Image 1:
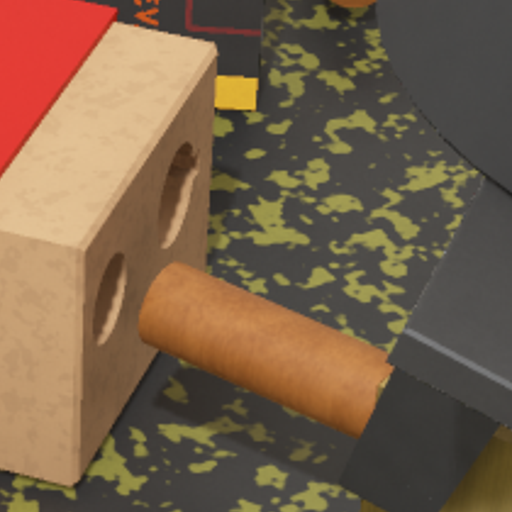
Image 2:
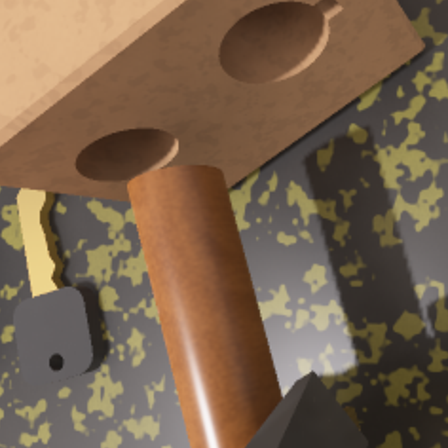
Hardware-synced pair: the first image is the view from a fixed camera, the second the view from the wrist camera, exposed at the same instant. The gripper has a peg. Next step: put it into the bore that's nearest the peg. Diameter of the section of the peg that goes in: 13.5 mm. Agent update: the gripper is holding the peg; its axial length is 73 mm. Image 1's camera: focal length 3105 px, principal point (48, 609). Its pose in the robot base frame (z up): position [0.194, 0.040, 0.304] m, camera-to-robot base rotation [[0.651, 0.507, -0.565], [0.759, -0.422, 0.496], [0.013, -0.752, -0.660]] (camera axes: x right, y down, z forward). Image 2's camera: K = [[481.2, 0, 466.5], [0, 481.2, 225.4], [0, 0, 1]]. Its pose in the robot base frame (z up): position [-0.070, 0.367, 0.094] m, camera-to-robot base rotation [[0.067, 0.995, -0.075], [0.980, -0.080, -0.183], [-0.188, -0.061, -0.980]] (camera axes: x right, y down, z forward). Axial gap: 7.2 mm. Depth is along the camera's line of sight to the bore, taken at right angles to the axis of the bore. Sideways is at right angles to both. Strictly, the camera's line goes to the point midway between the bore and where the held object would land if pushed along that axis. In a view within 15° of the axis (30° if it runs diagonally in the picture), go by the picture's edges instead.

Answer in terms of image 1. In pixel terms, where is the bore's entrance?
(109, 298)

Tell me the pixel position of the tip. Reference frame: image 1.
(163, 303)

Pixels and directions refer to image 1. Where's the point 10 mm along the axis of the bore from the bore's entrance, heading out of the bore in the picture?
(171, 313)

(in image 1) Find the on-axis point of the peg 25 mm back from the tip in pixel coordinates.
(301, 364)

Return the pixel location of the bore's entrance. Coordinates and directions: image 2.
(130, 155)

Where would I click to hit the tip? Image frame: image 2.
(177, 180)

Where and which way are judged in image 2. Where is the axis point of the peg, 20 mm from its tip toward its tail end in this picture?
(208, 300)

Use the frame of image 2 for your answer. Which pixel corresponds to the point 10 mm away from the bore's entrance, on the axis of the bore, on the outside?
(156, 207)

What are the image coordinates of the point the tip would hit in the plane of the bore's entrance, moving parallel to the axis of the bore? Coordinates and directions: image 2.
(158, 143)

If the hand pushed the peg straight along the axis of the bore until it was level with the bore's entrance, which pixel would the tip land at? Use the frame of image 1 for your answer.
(118, 292)

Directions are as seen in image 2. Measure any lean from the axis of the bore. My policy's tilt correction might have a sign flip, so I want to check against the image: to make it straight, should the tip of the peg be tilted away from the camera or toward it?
The tip should be tilted away from the camera.

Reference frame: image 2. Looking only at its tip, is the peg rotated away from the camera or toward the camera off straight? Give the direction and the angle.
Toward the camera, 9°

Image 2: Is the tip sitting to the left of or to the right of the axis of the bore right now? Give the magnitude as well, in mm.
4.4 mm right

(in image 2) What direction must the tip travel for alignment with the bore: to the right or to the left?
left

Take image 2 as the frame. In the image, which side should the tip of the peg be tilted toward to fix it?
Left

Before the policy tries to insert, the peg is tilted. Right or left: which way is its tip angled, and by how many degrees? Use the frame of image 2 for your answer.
Right, 11 degrees

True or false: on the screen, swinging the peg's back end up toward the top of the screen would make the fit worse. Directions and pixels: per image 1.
False

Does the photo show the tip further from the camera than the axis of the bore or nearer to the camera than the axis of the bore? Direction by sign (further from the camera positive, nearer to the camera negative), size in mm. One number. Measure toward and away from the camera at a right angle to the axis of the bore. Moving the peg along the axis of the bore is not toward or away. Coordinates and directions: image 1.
4.4
